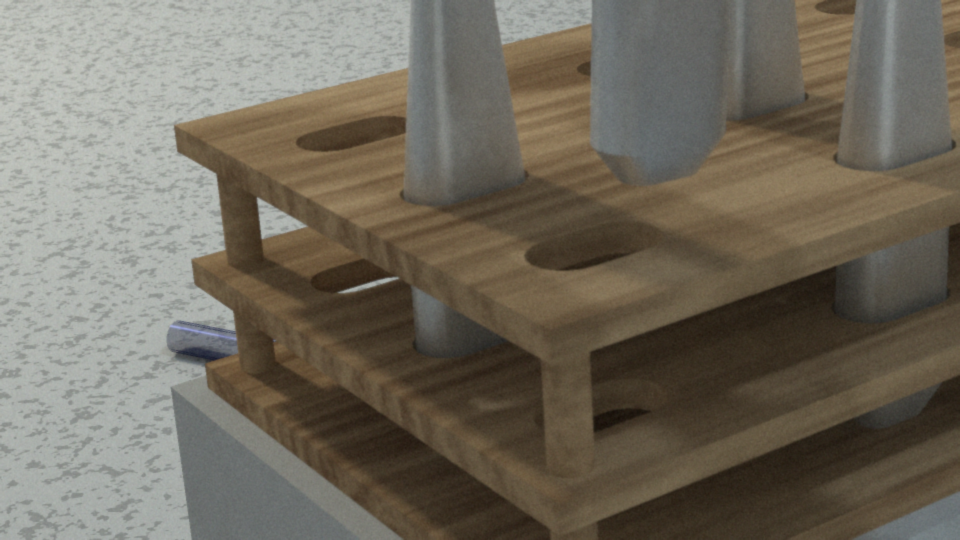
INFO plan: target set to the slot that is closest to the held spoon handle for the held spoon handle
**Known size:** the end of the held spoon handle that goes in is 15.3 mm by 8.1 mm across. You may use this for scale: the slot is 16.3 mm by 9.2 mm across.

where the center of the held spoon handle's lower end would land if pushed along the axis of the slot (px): [659, 255]
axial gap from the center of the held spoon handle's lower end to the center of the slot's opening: 9.0 mm
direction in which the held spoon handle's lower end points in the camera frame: [0.01, 0.93, 0.37]
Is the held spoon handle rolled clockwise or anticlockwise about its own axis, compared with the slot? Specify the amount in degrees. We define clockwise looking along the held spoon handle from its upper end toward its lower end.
0°
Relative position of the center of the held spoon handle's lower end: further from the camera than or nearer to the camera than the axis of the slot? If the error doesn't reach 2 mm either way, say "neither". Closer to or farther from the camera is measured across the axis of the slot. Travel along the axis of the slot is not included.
nearer
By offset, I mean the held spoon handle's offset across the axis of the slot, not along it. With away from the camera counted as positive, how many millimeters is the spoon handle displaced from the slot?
-3.3 mm
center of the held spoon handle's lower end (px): [657, 174]
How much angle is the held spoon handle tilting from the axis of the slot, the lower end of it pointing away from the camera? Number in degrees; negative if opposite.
-1
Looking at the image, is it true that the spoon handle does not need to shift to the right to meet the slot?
Yes
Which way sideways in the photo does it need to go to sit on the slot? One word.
left
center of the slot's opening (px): [594, 245]
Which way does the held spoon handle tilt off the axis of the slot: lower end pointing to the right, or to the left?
left
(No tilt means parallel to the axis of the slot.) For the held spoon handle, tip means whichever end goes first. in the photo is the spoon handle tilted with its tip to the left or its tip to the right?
left
